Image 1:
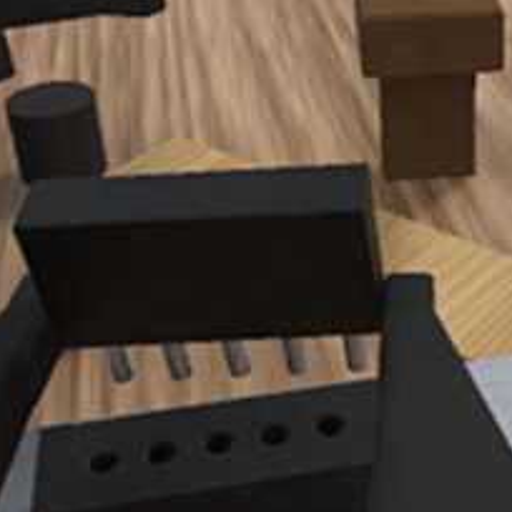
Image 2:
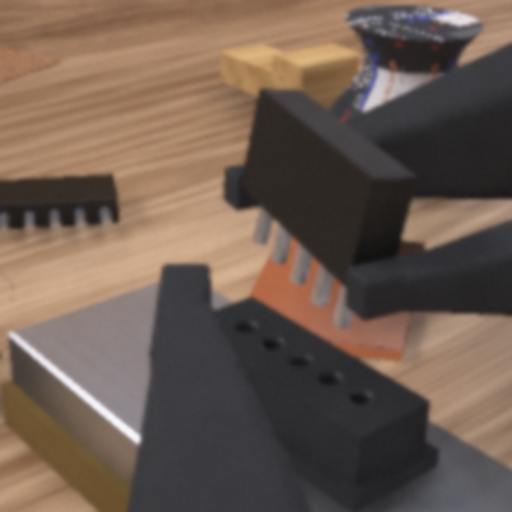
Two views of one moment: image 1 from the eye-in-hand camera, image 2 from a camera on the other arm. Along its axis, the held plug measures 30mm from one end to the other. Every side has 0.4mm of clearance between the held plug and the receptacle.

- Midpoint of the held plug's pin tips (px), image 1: (240, 369)
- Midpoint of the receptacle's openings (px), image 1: (218, 442)
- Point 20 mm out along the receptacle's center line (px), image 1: (201, 329)
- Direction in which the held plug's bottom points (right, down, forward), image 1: [0.06, 0.77, 0.64]
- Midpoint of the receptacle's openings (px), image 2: (300, 360)
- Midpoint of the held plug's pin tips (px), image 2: (298, 280)
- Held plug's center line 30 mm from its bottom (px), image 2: (333, 131)
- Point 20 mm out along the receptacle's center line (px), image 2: (305, 265)
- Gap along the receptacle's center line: 14.3 mm
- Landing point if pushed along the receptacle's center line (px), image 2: (295, 346)
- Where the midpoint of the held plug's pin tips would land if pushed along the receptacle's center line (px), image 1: (250, 449)
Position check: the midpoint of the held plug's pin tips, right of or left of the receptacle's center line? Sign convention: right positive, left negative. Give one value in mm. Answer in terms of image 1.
4.3
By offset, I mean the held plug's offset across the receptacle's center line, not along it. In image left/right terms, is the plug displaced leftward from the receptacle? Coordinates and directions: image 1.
No
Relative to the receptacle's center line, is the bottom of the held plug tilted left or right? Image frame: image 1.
Right
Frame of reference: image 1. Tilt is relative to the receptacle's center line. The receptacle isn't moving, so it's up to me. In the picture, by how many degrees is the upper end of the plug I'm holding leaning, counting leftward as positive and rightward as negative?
6°
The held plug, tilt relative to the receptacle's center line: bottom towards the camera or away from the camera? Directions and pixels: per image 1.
Away
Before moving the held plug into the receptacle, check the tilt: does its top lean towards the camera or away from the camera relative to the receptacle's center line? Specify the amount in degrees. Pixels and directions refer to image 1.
Towards, 7°
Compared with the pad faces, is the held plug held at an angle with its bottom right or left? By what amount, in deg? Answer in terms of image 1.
Right, 4°
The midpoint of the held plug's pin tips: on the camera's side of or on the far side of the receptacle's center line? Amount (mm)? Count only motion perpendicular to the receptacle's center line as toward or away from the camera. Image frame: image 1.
Camera's side, 2.6 mm
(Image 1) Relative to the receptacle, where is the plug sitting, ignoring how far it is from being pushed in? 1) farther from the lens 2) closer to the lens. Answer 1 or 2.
2
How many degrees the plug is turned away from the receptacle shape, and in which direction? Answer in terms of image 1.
13° clockwise
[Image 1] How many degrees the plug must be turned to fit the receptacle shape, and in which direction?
13° counterclockwise
